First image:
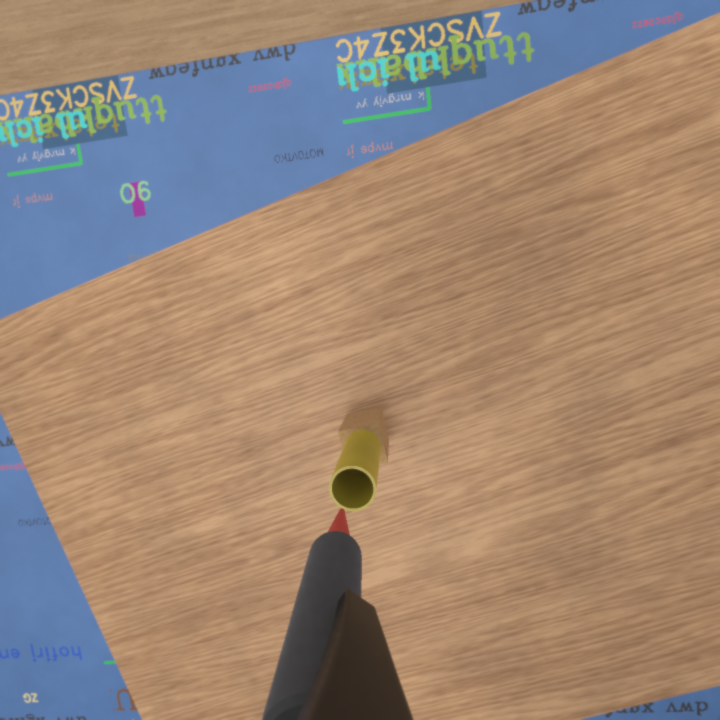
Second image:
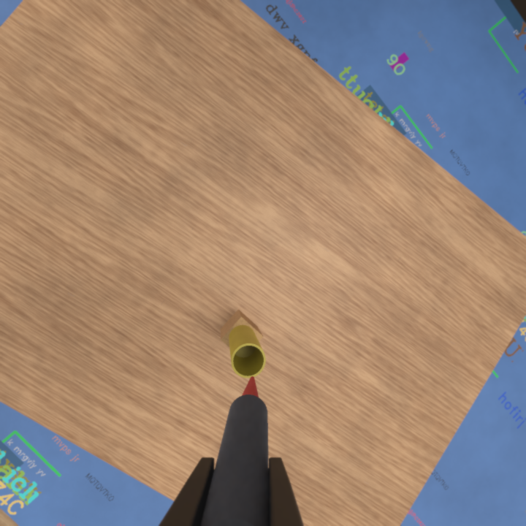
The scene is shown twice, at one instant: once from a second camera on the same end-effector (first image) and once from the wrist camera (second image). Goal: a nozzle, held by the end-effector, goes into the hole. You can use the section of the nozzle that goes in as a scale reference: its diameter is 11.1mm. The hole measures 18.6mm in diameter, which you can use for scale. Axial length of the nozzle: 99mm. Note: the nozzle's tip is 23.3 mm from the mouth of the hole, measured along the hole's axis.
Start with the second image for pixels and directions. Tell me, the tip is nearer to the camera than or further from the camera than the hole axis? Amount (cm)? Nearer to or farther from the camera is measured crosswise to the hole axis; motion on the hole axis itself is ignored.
further, 0.2 cm
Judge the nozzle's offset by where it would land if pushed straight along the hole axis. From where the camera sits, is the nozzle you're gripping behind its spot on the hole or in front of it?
Behind
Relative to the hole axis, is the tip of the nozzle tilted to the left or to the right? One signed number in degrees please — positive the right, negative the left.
8
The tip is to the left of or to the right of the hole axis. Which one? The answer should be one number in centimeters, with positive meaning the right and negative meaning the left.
-0.1
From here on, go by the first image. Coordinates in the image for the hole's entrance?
x=352, y=488
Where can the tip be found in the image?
x=341, y=511
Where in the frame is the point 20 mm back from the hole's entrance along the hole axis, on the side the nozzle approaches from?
x=347, y=510
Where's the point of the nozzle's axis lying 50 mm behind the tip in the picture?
x=332, y=578
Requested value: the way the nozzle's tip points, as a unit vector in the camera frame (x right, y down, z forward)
[0.00, 0.00, 1.00]
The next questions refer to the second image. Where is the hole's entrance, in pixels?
x=248, y=360
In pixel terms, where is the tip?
x=252, y=378
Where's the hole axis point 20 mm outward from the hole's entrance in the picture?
x=251, y=372
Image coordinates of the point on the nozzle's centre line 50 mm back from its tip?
x=246, y=429
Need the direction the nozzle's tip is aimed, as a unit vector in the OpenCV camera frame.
[0.00, 0.00, 1.00]
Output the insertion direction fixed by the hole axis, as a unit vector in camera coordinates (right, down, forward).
[-0.14, 0.00, 0.99]
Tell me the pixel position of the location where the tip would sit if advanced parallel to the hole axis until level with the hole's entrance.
x=248, y=364
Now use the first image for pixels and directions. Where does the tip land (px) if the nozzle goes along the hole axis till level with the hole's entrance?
x=348, y=486
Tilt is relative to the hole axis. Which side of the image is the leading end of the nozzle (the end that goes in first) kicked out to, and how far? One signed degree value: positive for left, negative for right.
3°
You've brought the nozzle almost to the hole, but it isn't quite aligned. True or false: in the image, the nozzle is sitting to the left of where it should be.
True
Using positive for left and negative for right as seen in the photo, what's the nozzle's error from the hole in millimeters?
+2 mm
